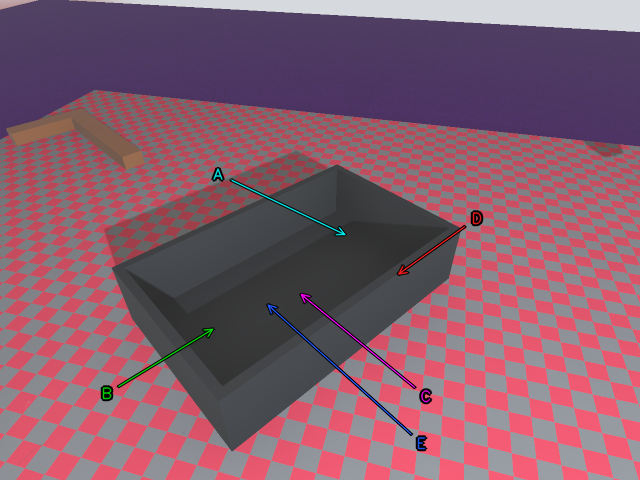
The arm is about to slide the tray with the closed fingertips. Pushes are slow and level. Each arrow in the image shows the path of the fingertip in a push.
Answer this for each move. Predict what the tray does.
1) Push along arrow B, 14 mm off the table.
It slides along with almost no turn.
